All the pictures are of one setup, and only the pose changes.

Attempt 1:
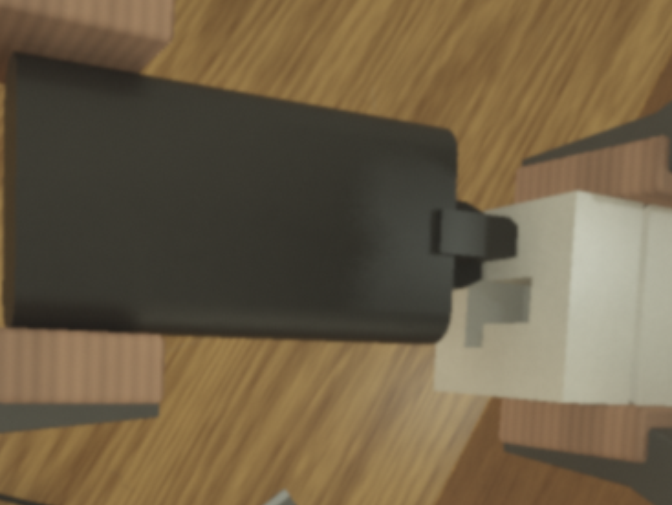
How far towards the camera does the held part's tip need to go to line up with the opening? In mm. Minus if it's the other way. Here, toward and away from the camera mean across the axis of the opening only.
2.0
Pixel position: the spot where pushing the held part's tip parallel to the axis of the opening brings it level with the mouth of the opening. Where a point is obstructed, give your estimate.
(496, 245)
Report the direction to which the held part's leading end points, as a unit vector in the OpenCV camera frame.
[0.91, 0.00, 0.42]
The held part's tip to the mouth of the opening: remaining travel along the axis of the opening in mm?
0.6 mm

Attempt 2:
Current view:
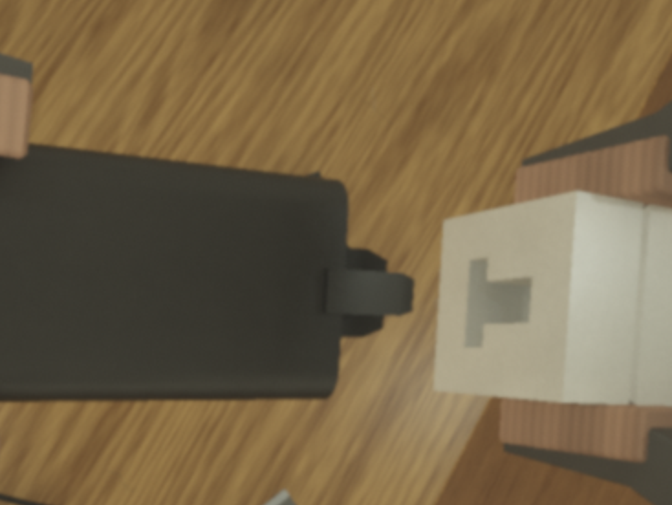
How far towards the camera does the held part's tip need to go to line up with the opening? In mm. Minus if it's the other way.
4.6
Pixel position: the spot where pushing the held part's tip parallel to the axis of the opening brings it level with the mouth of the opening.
(475, 302)
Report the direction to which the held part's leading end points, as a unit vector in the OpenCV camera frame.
[0.91, -0.01, 0.41]
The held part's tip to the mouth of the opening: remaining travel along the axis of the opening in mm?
14.5 mm

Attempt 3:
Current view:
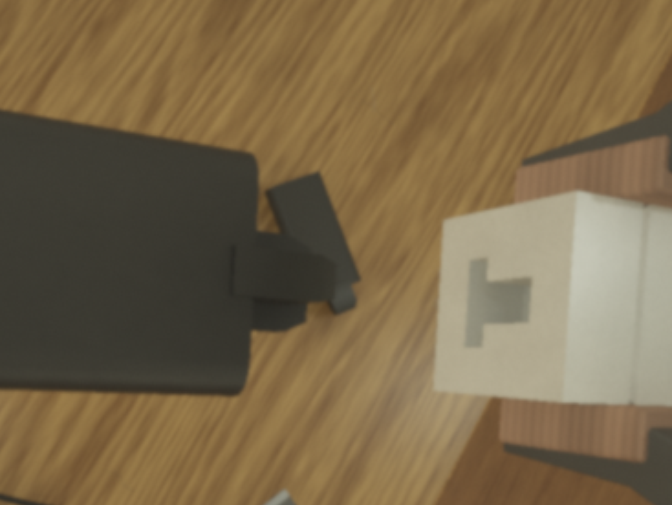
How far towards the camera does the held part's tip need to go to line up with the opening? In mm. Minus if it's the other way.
0.0
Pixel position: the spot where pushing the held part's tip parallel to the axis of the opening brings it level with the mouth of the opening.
(497, 302)
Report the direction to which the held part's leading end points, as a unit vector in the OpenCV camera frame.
[0.90, 0.03, 0.43]
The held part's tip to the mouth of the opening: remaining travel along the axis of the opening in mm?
29.3 mm

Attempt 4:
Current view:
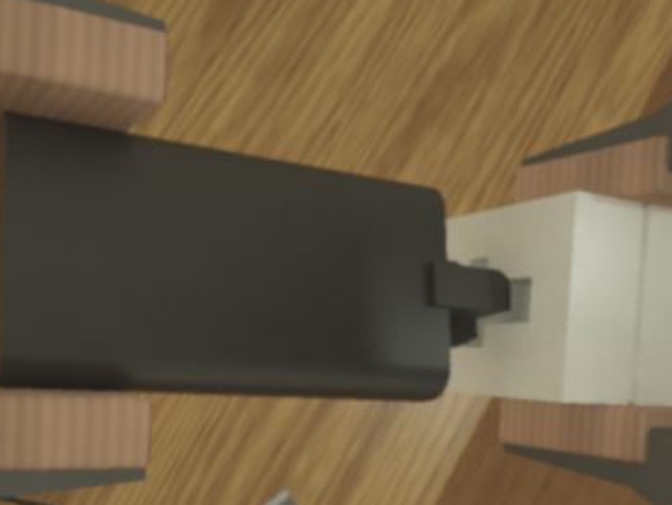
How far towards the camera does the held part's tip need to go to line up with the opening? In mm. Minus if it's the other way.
0.2
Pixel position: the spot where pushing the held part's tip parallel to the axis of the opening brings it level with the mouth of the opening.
(496, 302)
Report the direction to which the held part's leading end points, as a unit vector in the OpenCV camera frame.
[0.90, 0.03, 0.44]
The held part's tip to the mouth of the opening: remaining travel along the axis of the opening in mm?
1.7 mm

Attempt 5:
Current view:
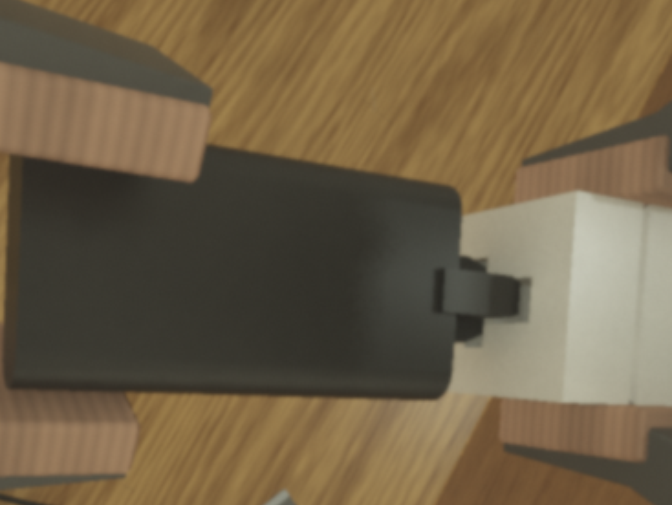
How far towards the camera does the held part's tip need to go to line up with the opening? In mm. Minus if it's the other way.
0.2
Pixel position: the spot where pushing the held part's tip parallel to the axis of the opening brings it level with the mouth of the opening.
(496, 300)
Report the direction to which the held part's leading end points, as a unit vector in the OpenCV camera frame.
[0.90, 0.03, 0.43]
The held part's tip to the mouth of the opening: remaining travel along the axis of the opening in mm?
0.2 mm

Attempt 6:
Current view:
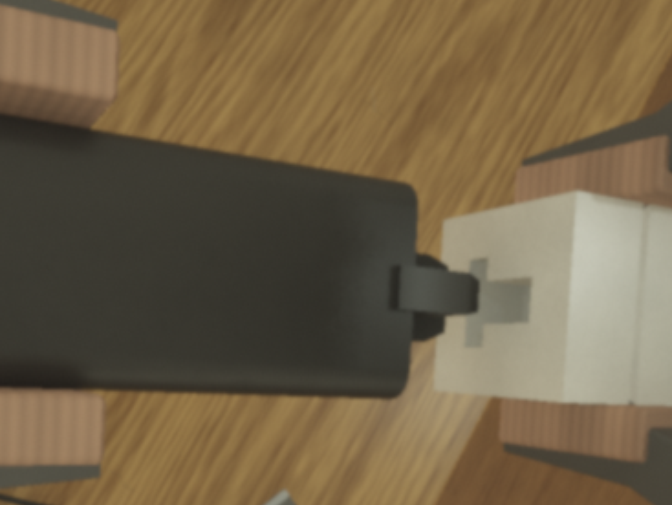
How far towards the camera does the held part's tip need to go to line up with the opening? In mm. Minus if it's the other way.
2.0
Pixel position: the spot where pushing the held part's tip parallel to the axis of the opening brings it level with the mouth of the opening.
(487, 301)
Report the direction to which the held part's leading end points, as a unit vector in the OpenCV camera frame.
[0.90, 0.03, 0.43]
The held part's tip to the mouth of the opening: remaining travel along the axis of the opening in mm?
5.7 mm

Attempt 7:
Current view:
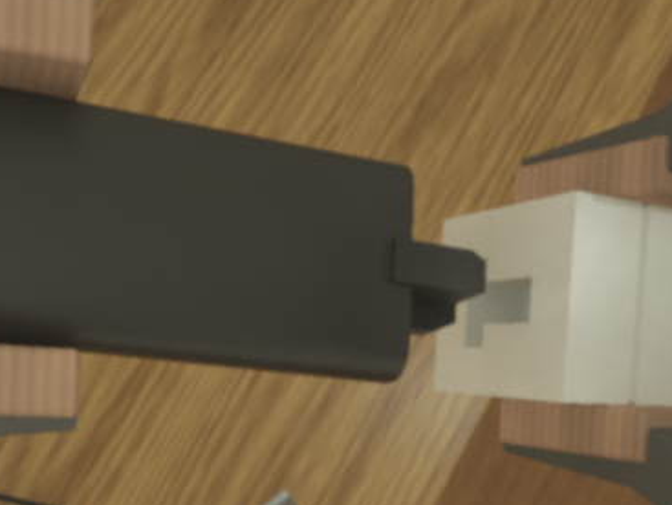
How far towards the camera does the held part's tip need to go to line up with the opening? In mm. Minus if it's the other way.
-1.2
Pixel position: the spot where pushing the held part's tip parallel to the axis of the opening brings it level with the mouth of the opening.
(504, 289)
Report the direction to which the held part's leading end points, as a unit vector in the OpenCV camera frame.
[0.95, 0.09, 0.30]
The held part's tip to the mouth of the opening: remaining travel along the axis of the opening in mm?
7.0 mm
